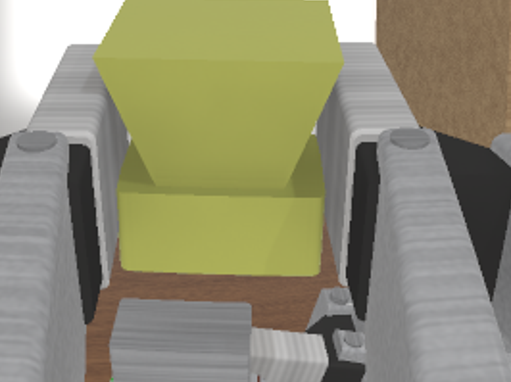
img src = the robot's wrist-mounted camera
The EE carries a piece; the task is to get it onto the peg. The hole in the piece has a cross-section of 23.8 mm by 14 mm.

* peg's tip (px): (182, 325)
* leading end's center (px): (222, 238)
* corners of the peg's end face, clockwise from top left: (120, 298), (251, 302), (250, 354), (108, 348)
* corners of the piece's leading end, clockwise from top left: (138, 202), (313, 206), (320, 277), (119, 271)
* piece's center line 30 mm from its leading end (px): (222, 61)
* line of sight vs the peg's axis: 49.7°
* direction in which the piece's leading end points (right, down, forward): [-0.01, 0.94, 0.35]
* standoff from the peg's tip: 18.3 mm
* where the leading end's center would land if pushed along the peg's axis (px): (223, 325)
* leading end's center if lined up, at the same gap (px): (178, 238)

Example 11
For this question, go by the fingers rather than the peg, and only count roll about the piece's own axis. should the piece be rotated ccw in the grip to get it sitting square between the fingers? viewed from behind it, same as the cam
yes

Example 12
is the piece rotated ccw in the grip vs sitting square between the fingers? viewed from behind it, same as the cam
no

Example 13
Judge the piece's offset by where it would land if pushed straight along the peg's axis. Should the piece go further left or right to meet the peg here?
left

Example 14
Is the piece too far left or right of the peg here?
right

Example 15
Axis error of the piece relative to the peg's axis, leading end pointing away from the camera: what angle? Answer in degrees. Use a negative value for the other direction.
0.0

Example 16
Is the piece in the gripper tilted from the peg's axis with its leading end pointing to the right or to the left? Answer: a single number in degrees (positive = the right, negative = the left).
-0.2

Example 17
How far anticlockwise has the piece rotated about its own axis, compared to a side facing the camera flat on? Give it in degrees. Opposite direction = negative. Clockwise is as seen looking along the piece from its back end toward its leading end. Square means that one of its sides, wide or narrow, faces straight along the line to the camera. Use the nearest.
-2.8
